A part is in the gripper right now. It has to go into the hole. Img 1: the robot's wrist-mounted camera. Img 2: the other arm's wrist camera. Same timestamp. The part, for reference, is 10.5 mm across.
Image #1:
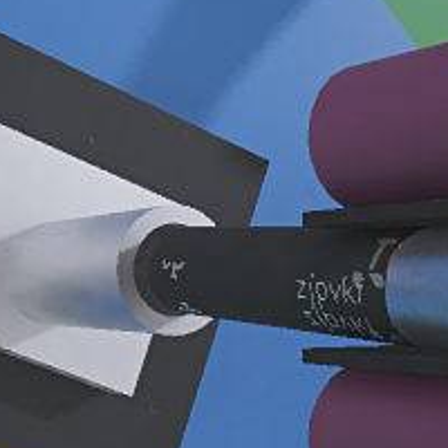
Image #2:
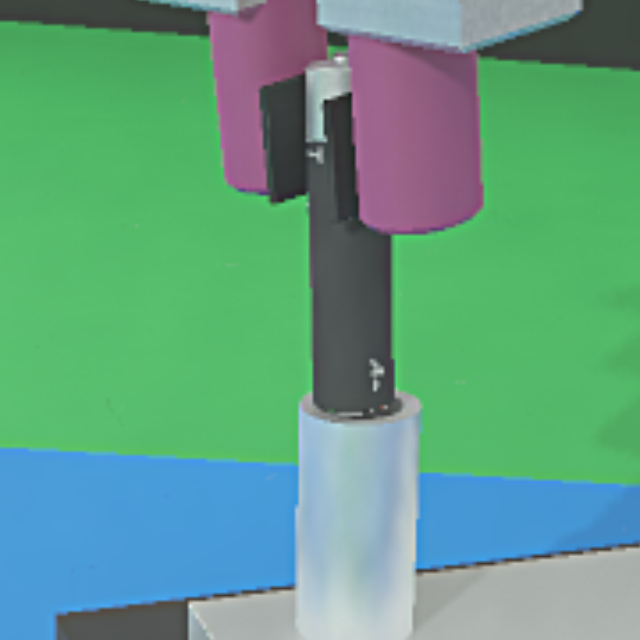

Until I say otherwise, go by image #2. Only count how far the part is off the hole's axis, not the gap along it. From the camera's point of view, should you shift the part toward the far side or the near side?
The far side
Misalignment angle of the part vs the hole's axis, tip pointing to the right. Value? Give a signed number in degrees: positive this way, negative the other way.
2
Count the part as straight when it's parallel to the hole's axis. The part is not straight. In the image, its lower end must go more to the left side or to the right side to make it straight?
left
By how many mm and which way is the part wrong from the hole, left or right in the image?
0.9 mm left
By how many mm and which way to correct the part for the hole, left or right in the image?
0.9 mm right
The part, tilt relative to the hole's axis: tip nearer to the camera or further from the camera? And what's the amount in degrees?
nearer, 3°
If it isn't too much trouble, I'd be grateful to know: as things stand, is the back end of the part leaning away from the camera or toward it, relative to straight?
Away
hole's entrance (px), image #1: (174, 270)
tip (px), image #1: (185, 270)
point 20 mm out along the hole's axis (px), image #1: (293, 266)
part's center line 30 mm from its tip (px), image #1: (387, 284)
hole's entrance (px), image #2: (360, 404)
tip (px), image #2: (353, 403)
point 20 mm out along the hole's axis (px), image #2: (364, 256)
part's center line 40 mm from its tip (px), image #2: (348, 95)
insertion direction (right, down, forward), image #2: [0.03, 0.93, 0.37]
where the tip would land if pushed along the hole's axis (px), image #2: (353, 406)
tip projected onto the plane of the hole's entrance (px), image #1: (183, 270)
